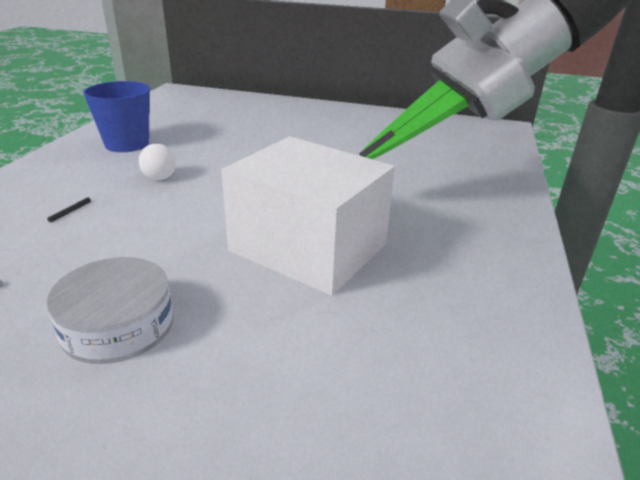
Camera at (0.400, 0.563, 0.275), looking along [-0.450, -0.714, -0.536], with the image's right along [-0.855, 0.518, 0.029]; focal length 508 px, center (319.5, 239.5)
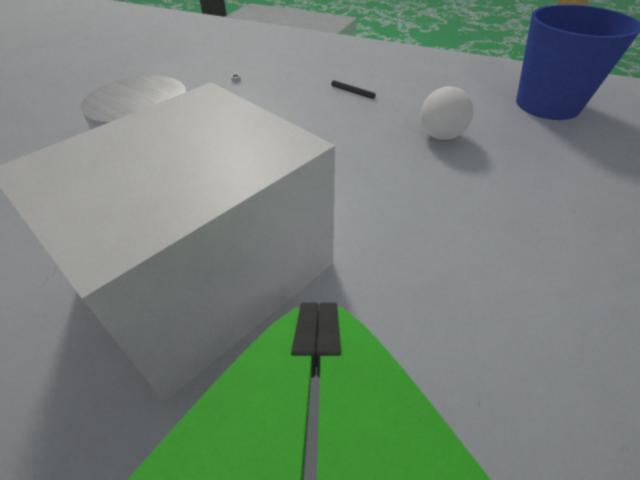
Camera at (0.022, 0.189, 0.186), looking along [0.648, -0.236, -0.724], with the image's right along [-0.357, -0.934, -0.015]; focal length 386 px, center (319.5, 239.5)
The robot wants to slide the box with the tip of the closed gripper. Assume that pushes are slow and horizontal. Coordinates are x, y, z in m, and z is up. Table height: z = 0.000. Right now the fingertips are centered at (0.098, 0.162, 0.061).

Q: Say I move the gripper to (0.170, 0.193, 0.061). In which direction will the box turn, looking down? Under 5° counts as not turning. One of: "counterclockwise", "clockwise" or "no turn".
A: no turn

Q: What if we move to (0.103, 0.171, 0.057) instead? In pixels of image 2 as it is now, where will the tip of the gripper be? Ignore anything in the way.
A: (295, 315)

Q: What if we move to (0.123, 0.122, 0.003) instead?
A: (372, 313)

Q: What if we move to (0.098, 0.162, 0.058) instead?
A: (319, 316)

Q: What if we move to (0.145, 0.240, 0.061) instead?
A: (102, 281)
